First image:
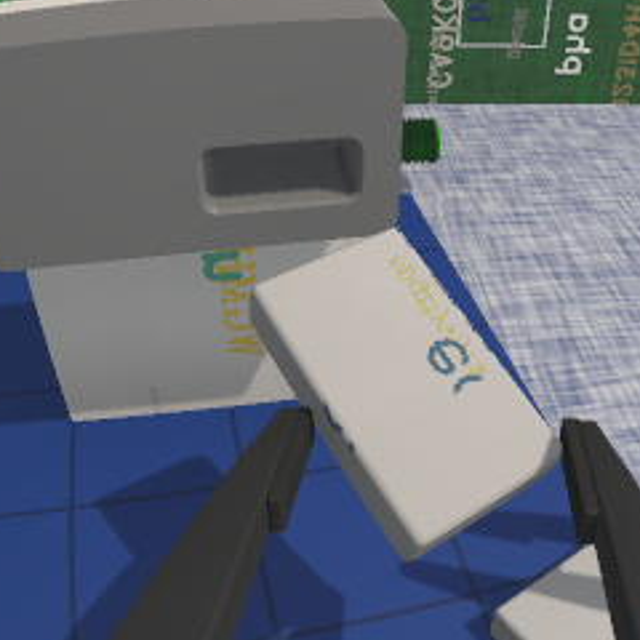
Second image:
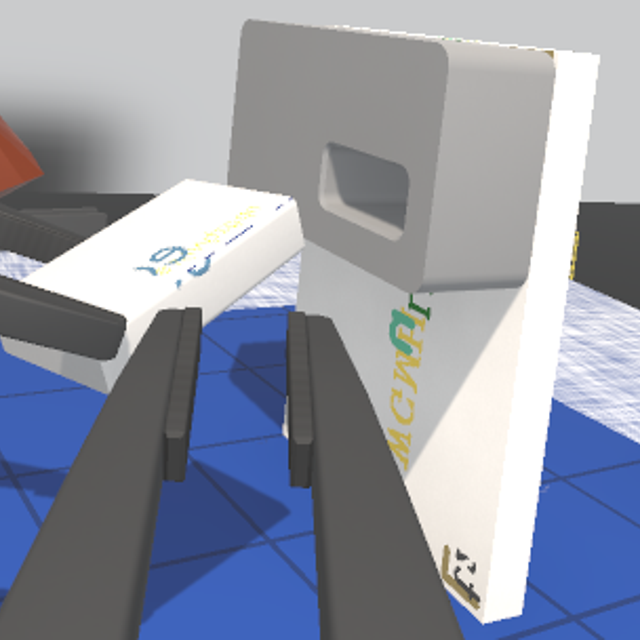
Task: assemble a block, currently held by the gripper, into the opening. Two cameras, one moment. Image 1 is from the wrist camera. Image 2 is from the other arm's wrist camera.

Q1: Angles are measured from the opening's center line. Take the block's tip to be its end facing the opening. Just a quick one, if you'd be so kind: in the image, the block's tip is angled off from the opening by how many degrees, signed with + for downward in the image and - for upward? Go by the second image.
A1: -25°

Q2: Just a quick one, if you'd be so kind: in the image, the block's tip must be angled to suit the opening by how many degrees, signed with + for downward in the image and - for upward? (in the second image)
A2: +25°

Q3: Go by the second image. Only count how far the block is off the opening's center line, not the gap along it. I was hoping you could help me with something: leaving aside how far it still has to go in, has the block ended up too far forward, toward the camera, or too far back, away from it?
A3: forward

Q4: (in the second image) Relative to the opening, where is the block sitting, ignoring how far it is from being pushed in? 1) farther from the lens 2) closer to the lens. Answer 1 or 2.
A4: 2

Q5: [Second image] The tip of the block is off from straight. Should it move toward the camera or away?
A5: toward

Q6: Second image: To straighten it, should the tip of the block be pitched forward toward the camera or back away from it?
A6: The tip should be pitched forward toward the camera.

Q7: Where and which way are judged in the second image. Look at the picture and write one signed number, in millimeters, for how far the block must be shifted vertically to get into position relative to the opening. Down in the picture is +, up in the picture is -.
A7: -5 mm

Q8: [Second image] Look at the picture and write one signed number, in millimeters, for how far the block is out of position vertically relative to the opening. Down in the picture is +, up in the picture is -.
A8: +5 mm

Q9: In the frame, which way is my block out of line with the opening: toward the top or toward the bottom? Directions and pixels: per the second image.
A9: bottom
